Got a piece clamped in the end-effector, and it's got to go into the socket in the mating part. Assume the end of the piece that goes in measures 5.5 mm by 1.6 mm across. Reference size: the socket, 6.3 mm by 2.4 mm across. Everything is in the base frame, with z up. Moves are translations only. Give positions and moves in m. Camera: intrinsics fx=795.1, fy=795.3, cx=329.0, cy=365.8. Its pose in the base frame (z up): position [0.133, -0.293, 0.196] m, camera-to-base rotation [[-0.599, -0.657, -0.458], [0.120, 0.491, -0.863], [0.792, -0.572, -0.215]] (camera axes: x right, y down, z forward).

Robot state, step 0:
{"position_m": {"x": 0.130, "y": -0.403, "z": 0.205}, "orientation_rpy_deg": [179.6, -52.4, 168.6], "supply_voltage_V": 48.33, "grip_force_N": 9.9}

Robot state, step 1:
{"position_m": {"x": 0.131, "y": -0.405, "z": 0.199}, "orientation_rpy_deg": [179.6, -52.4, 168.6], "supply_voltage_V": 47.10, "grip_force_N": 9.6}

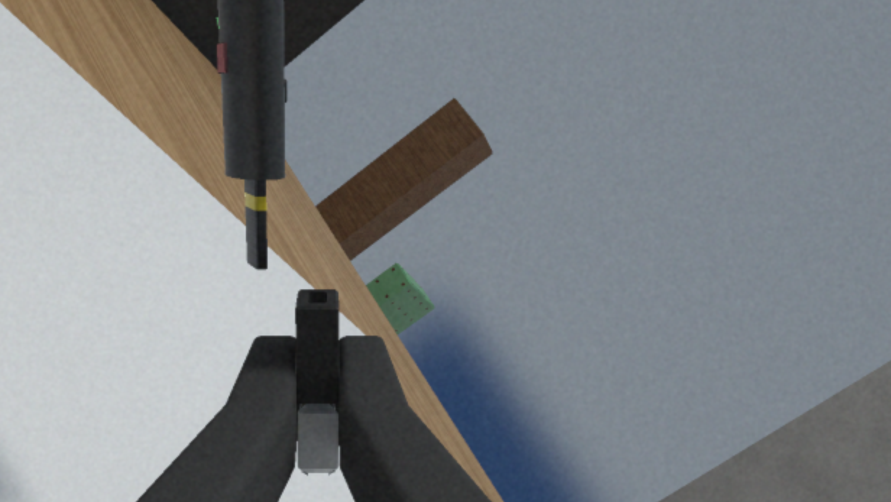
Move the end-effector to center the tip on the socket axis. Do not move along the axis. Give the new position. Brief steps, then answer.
Now at {"x": 0.131, "y": -0.405, "z": 0.199}
Move by {"x": -0.004, "y": 0.007, "z": 0.007}
x: 0.131 - 0.004 = 0.127
y: -0.405 + 0.007 = -0.398
z: 0.199 + 0.007 = 0.206
=> {"x": 0.127, "y": -0.398, "z": 0.206}
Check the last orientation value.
[179.6, -52.4, 168.6]
